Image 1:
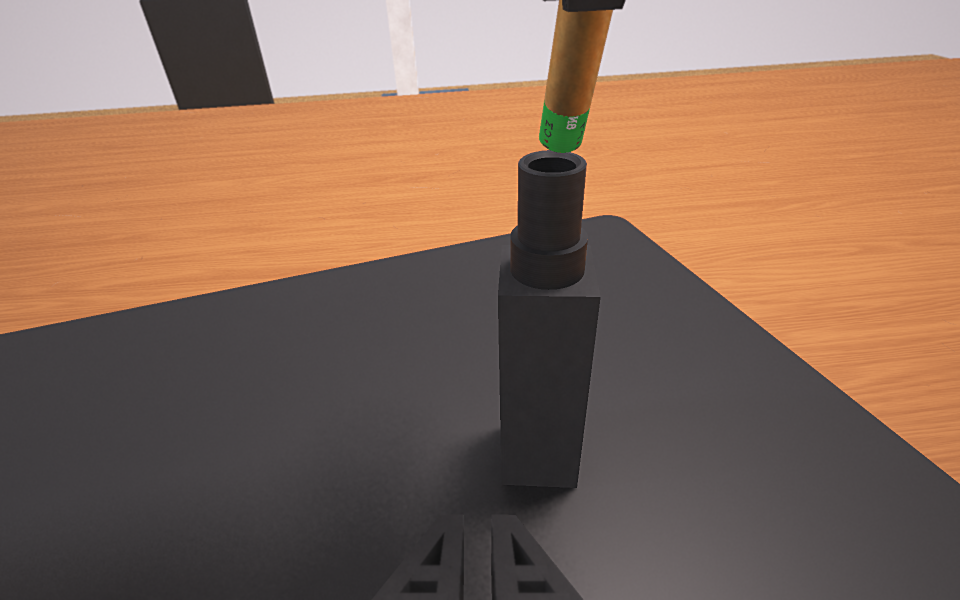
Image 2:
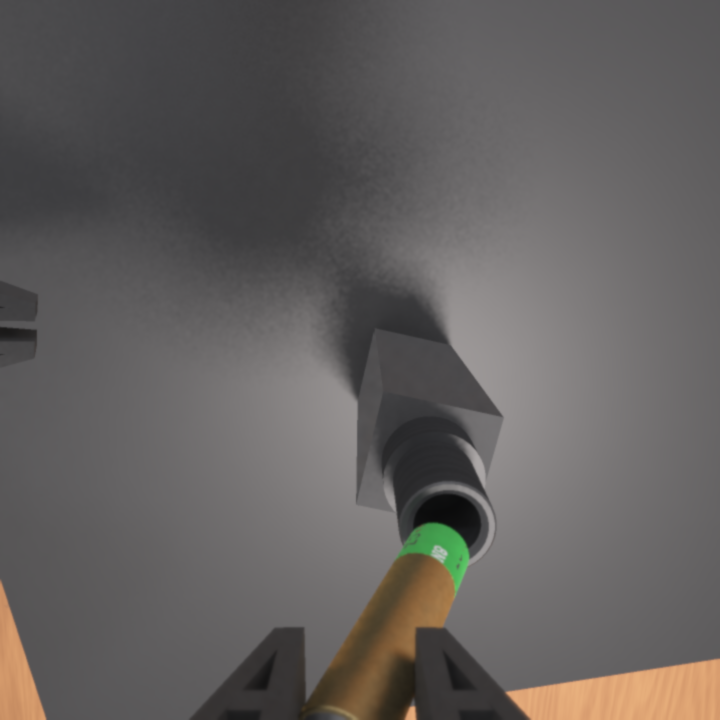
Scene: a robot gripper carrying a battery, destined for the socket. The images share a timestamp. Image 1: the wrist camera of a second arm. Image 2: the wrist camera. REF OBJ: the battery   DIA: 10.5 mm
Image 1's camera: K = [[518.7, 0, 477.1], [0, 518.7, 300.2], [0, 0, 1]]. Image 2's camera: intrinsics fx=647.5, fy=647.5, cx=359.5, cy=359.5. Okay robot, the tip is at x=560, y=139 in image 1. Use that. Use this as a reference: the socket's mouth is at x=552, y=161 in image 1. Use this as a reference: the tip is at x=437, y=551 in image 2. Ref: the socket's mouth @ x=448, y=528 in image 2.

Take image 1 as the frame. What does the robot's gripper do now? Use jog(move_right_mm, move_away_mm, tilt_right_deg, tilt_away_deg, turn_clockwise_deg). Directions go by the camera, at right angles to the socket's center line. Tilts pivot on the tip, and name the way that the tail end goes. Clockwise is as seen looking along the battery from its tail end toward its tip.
jog(-1.7, 2.1, -6, 20, 0)
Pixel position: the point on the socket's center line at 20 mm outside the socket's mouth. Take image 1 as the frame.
x=556, y=77
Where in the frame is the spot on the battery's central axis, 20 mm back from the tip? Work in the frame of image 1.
x=575, y=61
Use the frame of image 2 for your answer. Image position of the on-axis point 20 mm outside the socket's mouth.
x=466, y=592
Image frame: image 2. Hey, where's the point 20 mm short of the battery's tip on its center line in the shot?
x=402, y=620
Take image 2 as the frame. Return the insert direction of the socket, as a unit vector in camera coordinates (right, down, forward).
[0.00, -0.21, 0.98]
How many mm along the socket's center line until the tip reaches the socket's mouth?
6 mm
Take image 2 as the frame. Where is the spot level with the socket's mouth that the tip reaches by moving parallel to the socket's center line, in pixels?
x=433, y=533
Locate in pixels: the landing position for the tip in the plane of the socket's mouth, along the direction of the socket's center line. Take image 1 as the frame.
x=558, y=164
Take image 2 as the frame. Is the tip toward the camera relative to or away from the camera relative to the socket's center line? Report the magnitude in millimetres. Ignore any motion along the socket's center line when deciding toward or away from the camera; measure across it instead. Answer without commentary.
0 mm
